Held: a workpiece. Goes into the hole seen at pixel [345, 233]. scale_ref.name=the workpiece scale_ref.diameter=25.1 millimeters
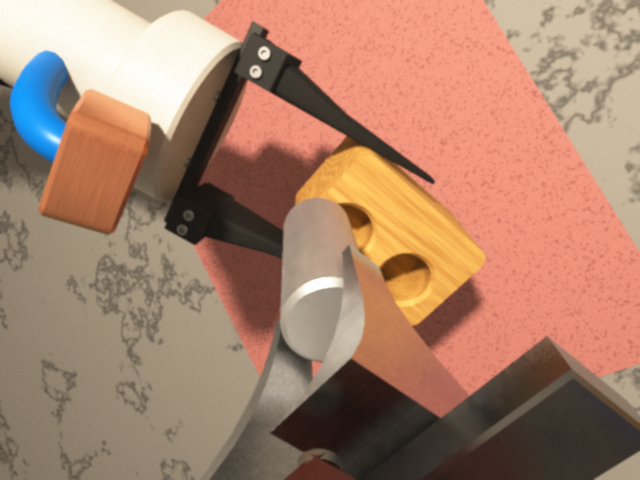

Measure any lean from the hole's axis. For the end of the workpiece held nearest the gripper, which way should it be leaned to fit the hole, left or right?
left
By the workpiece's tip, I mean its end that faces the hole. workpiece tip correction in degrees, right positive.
2
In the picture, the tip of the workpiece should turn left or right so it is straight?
right
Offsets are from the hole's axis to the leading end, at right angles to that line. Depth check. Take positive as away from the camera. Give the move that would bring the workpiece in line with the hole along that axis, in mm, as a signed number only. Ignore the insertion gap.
+17.3
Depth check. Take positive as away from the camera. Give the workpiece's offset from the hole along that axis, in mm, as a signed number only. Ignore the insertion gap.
-17.3
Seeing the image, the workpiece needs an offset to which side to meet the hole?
The right
